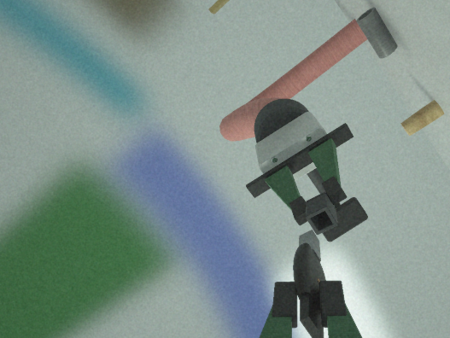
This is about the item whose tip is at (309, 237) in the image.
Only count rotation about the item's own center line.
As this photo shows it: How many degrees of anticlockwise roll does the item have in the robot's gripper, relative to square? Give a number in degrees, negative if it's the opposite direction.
27

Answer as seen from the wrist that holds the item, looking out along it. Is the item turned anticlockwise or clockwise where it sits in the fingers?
Anticlockwise

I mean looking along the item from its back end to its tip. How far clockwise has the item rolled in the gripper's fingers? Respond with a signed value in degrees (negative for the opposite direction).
-27
